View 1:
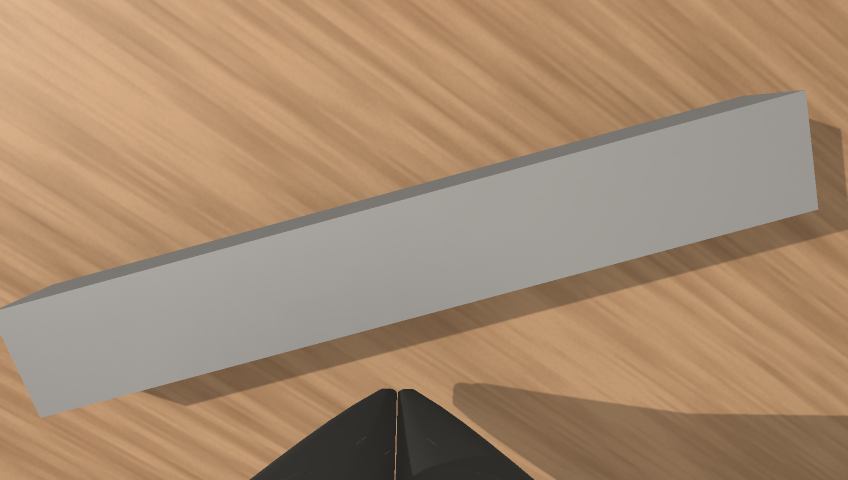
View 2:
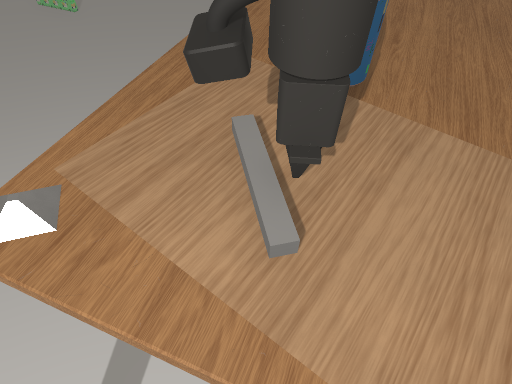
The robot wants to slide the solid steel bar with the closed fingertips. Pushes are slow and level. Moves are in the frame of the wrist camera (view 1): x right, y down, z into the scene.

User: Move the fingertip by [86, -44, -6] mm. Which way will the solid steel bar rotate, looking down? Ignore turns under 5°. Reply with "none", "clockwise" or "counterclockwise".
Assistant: none

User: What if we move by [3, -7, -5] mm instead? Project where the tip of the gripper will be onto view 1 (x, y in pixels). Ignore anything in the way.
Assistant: [410, 373]
